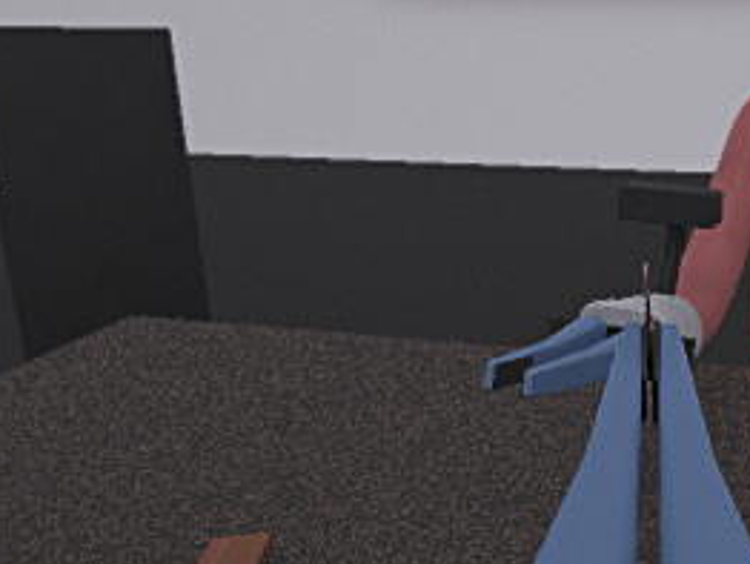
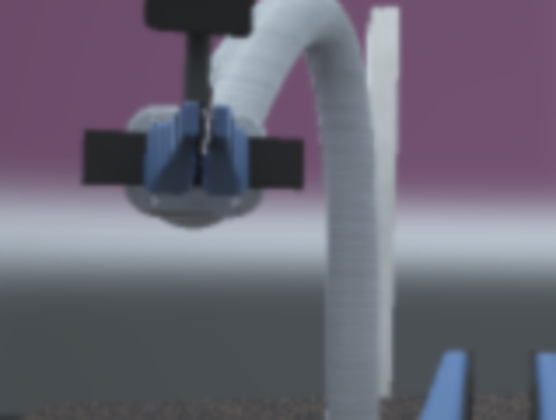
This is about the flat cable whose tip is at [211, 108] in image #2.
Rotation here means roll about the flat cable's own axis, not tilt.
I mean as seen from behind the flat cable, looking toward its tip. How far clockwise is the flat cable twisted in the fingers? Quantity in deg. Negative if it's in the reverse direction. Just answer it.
-7
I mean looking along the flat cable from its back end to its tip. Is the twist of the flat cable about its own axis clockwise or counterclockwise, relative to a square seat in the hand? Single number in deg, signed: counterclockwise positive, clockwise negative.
+7
